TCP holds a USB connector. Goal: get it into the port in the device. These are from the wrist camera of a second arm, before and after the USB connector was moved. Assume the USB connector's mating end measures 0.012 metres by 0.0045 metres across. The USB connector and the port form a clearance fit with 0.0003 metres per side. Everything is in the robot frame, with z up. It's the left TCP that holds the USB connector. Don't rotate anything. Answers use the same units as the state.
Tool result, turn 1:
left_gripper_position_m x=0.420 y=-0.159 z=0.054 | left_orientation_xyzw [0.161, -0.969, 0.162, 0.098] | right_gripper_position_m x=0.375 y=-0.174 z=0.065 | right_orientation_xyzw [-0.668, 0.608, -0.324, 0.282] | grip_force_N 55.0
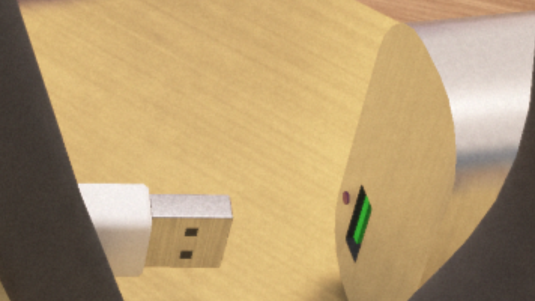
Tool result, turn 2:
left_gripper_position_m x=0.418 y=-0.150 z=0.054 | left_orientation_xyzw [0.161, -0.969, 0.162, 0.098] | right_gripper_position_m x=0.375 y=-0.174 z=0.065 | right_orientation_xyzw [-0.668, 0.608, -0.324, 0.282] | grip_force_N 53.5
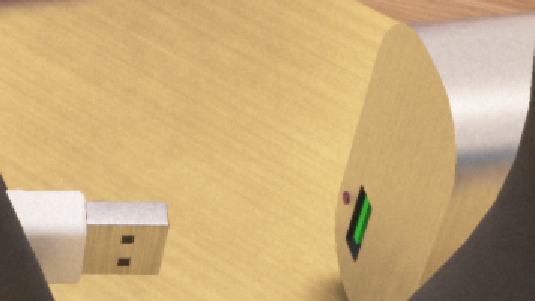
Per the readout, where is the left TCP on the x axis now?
0.418
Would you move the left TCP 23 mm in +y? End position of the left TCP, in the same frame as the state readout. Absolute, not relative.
x=0.418 y=-0.127 z=0.054
